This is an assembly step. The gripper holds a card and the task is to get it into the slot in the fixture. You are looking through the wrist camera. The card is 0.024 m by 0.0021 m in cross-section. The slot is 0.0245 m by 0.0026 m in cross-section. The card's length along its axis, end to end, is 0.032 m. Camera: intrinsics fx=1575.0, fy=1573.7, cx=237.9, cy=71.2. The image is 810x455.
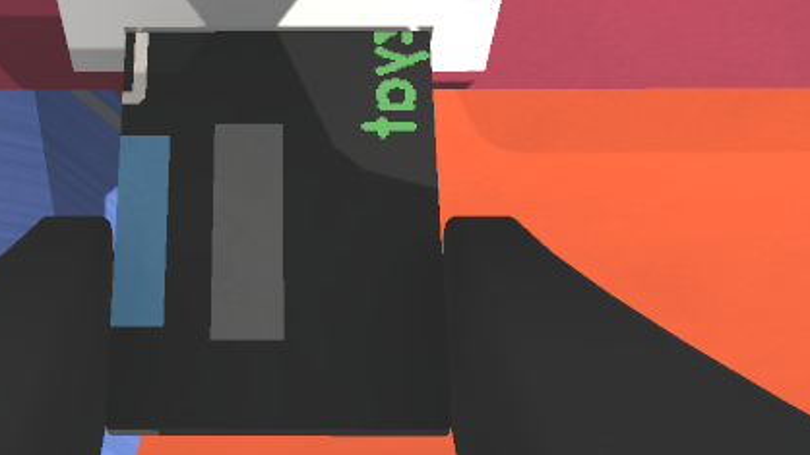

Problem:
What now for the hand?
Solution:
It's lined up and straight, so guide it straight in.
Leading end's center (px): (277, 36)
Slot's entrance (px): (278, 34)
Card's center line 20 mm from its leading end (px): (277, 271)
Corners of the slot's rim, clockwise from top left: (124, 26), (434, 25), (431, 42), (126, 43)
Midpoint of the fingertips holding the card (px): (277, 291)
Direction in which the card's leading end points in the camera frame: [0.01, -0.88, 0.48]
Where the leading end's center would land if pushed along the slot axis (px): (277, 35)
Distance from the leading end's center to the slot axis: 0.0001 m
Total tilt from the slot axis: 0 deg
